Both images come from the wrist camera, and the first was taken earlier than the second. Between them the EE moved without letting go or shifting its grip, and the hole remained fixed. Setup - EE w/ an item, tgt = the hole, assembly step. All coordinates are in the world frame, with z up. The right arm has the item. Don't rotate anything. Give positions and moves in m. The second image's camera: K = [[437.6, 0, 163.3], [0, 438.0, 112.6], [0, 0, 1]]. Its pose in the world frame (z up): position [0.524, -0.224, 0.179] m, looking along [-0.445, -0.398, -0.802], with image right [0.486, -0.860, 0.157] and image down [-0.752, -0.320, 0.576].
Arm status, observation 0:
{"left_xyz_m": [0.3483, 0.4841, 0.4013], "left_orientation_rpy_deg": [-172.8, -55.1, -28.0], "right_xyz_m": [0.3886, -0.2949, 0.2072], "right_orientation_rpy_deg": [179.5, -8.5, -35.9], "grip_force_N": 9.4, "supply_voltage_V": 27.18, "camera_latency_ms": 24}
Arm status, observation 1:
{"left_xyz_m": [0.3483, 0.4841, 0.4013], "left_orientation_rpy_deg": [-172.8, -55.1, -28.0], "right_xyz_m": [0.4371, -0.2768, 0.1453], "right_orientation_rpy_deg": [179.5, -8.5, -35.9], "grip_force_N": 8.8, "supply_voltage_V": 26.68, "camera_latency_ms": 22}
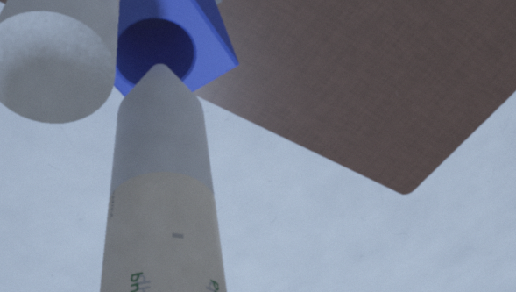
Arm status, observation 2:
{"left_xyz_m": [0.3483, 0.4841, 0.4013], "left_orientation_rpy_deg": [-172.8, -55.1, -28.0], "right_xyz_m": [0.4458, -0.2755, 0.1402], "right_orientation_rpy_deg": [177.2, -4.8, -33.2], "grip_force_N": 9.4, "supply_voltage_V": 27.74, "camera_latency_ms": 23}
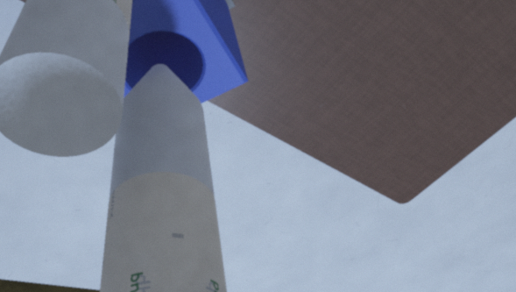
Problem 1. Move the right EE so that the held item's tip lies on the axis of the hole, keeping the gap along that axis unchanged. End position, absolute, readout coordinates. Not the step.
[0.4448, -0.2771, 0.1402]
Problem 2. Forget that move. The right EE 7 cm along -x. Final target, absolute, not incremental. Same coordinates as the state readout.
[0.3758, -0.2755, 0.1402]
